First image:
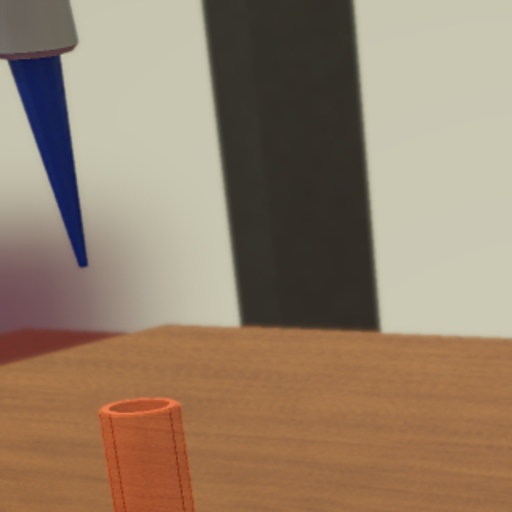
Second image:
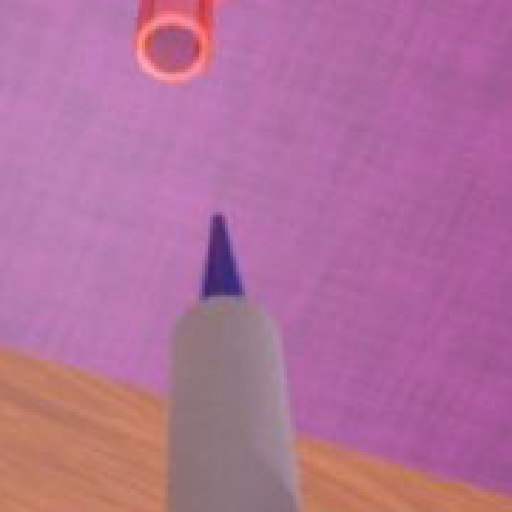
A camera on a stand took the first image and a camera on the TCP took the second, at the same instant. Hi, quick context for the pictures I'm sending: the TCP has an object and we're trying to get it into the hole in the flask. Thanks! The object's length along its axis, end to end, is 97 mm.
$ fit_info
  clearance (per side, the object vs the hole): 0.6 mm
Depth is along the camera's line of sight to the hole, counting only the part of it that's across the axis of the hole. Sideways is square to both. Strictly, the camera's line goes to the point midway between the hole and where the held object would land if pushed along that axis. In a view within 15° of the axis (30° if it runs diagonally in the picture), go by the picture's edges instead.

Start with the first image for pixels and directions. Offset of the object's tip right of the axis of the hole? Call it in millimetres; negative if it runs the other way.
-5.0
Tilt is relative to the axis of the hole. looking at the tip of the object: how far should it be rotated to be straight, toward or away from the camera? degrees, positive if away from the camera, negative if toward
-9°
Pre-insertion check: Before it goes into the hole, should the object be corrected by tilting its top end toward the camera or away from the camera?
Its top end should be tilted 9° away from the camera.
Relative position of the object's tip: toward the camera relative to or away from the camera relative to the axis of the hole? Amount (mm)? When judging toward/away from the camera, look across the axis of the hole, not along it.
away, 17.2 mm
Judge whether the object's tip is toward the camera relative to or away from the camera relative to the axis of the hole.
away
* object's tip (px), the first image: (83, 266)
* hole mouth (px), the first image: (139, 406)
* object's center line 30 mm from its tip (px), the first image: (36, 66)
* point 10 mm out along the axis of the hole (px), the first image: (129, 341)
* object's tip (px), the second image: (218, 217)
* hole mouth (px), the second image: (172, 48)
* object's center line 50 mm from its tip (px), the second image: (229, 439)
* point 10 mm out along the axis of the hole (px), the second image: (168, 83)
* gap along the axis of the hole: 19.7 mm
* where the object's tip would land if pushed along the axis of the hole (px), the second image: (220, 139)
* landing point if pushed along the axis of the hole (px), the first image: (103, 388)
